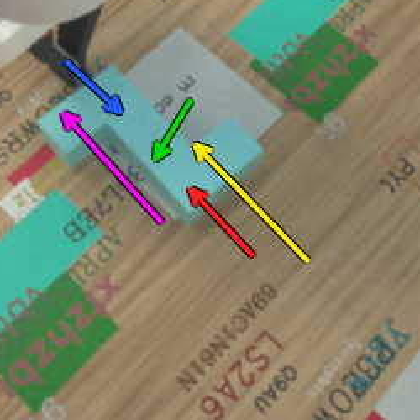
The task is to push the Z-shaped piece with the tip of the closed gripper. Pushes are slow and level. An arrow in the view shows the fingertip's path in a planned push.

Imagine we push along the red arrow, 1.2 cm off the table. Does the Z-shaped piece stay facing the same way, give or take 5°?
Yes.
